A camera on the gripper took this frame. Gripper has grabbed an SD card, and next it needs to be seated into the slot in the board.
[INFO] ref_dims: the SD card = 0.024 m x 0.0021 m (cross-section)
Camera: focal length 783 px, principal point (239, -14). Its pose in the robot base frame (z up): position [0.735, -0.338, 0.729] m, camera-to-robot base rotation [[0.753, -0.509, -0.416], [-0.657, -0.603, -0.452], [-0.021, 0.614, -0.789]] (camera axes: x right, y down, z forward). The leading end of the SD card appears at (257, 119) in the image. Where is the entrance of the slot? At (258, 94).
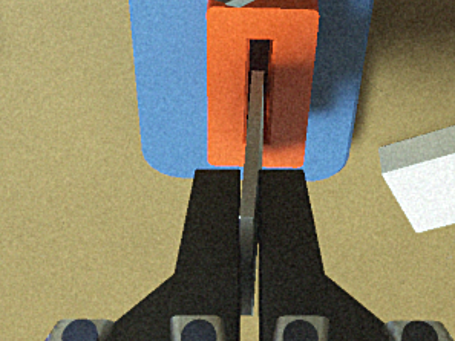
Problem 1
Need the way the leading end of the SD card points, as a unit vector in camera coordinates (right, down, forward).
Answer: [0.07, -0.57, 0.82]
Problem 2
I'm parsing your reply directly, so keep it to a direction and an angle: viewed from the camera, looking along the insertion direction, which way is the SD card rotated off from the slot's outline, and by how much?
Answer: counterclockwise 2°
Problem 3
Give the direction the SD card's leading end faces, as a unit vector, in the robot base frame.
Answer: [0.00, -0.08, -1.00]
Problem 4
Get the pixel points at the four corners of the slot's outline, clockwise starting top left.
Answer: (249, 41), (273, 41), (267, 142), (246, 141)
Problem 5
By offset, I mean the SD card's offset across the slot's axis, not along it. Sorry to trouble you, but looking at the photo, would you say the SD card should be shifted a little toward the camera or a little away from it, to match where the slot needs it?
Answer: toward
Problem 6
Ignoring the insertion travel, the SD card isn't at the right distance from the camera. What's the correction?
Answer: Bring it closer to the camera.
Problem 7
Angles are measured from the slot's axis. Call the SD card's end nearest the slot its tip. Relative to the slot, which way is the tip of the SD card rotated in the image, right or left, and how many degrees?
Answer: Right, 3 degrees
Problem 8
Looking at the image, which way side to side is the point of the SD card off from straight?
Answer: Right
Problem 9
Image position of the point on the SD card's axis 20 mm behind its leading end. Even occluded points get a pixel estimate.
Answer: (251, 206)
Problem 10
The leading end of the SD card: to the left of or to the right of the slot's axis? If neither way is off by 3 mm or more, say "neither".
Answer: neither
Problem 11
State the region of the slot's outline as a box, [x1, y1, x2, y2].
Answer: [246, 41, 273, 142]
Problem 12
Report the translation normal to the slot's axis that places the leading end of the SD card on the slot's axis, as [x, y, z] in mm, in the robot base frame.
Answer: [3.2, 3.4, 0.0]
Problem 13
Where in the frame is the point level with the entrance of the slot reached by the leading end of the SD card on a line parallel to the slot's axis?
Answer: (257, 111)
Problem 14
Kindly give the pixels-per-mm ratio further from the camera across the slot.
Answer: 3.9
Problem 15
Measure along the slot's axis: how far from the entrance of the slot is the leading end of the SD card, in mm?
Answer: 2.0 mm
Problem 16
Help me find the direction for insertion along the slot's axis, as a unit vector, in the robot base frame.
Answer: [0.00, 0.00, -1.00]
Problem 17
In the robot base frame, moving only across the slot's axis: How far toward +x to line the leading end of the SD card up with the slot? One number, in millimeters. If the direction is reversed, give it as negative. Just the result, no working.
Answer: 3.2
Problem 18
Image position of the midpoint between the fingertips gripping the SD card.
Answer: (249, 202)
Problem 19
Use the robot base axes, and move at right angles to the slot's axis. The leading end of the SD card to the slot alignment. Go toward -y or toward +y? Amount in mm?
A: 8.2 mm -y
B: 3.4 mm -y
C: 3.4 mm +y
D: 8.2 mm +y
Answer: C
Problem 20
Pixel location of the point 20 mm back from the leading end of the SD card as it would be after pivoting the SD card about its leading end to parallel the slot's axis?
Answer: (257, 211)
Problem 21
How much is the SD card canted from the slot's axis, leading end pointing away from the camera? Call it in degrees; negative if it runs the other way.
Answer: 3
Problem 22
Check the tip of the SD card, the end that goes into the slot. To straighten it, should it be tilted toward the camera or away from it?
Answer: Toward the camera
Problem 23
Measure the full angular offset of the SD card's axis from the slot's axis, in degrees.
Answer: 4
